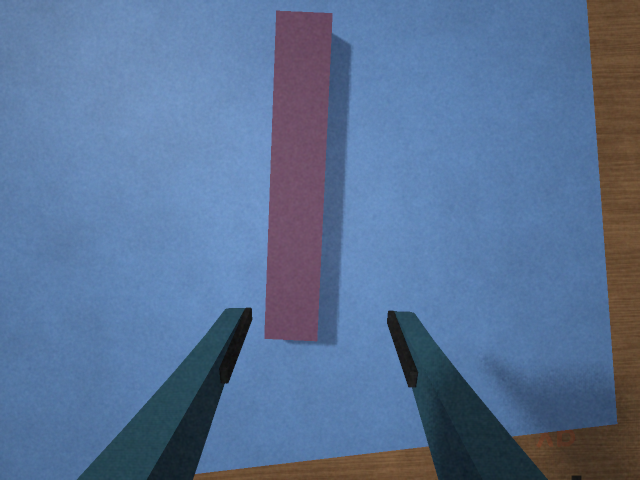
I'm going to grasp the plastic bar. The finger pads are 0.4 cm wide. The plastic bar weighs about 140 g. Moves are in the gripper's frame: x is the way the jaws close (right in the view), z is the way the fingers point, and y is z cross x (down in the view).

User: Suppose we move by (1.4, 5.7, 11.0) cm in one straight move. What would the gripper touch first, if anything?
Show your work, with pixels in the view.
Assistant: Path of the gripper's tip: (319, 314) to (339, 302)
Height above the table: 13.4 cm to 1.3 cm
After 11.6 cm, a finger hits the plastic bar at (305, 304).
Answer: The plastic bar
